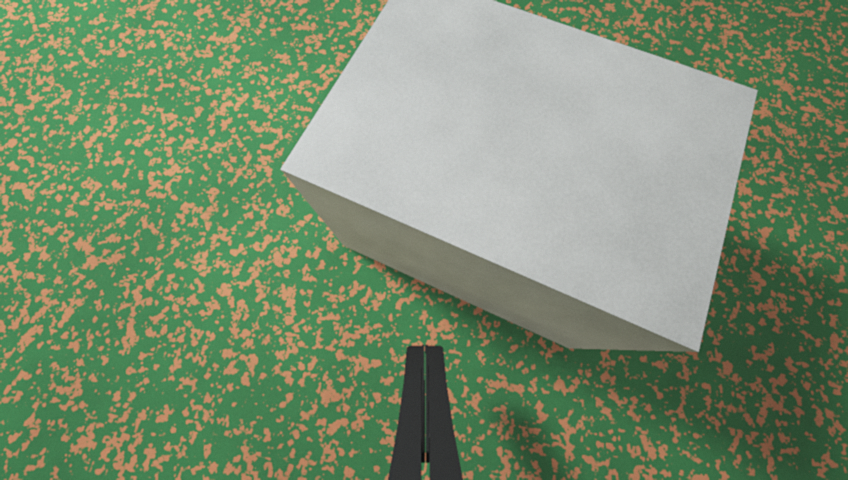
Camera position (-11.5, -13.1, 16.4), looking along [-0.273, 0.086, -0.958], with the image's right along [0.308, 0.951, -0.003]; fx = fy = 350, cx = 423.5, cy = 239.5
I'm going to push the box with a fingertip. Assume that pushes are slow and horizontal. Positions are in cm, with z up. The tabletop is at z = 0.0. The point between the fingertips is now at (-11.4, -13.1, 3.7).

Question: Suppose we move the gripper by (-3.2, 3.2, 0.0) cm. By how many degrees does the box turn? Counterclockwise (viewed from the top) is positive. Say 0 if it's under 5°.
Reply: 0
